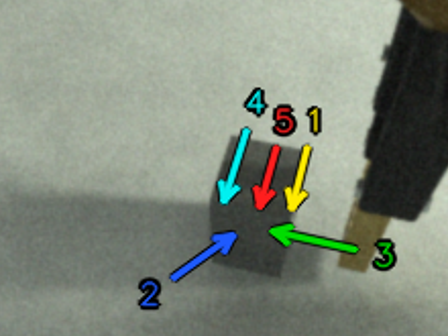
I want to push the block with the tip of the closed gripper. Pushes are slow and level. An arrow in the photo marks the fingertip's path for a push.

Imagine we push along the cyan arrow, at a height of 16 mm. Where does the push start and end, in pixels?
From (246, 130) to (224, 200)

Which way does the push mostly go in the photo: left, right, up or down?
down

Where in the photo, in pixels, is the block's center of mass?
(257, 210)

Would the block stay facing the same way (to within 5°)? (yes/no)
no
